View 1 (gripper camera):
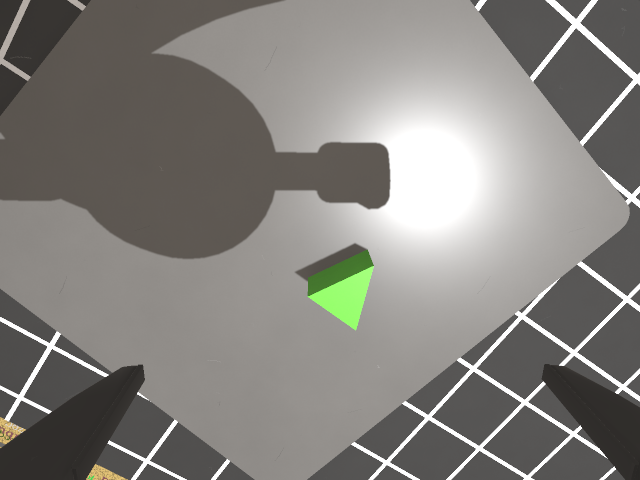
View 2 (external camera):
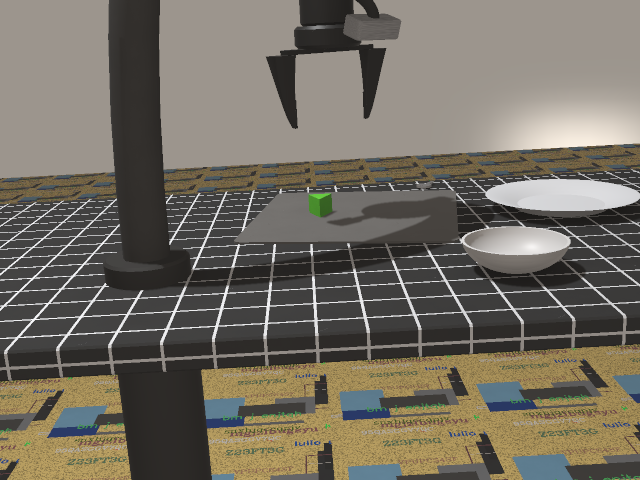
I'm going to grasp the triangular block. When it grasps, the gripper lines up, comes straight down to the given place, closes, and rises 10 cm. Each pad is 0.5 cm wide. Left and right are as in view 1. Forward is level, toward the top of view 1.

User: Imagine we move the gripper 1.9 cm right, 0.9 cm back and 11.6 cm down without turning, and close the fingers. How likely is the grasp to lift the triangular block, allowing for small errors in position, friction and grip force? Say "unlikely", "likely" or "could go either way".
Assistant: could go either way
